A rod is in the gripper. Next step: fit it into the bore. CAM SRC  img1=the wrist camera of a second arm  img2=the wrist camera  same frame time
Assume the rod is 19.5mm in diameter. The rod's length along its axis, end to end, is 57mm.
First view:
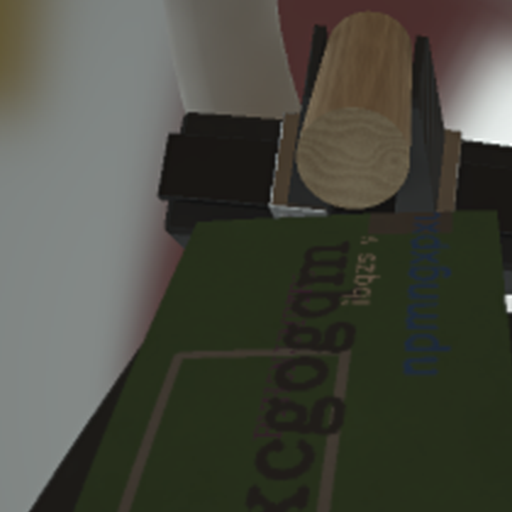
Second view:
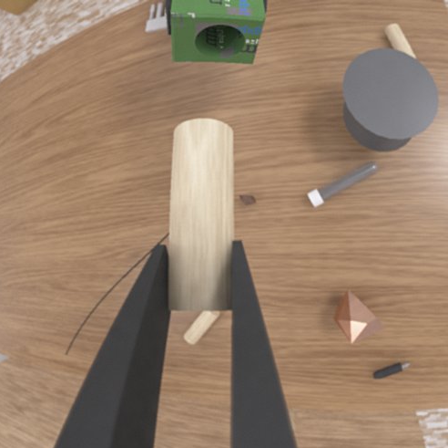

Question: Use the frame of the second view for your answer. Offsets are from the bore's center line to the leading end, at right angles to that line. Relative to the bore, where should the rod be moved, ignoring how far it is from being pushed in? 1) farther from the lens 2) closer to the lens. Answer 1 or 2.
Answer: 1
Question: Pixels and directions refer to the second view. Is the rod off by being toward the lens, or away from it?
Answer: Toward the lens, 1.7 mm.
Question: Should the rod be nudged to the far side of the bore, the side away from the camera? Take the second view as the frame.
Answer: Yes
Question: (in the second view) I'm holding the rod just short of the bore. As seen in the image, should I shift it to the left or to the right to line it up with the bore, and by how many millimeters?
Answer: To the right, 6.2 mm
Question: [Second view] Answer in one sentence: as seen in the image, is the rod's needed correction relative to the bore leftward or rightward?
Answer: Its needed correction is rightward.
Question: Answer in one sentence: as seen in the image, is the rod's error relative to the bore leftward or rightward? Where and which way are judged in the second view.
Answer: Its error is leftward.
